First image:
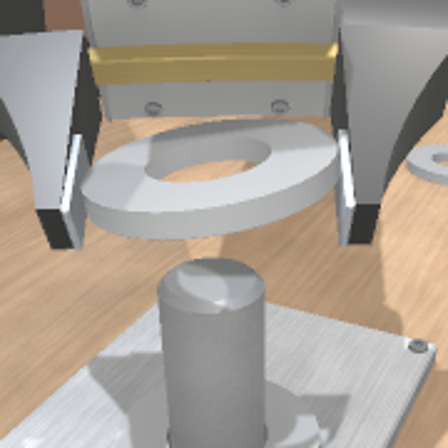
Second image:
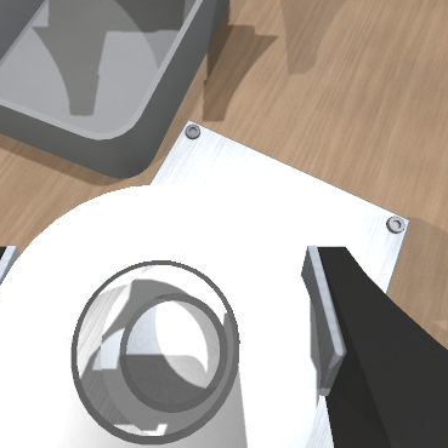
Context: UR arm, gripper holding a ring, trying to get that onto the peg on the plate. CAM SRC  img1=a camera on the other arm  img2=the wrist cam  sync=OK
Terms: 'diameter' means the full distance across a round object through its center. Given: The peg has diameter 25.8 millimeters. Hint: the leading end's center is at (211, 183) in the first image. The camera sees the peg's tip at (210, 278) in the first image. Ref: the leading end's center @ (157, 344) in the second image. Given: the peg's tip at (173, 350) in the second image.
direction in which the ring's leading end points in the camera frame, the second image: [-0.12, 0.39, 0.91]
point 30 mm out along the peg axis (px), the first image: (206, 158)
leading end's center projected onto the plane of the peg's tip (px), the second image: (168, 341)
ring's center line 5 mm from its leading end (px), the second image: (157, 344)

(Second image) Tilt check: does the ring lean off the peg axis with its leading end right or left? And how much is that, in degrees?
left, 7°

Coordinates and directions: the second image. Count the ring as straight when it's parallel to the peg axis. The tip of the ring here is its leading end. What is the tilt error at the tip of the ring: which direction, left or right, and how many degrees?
Left, 7°
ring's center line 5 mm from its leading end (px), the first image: (208, 162)
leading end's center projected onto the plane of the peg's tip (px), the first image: (215, 282)

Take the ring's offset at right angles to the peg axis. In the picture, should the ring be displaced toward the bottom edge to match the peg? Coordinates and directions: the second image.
Yes
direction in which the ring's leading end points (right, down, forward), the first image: [0.11, 0.82, 0.56]
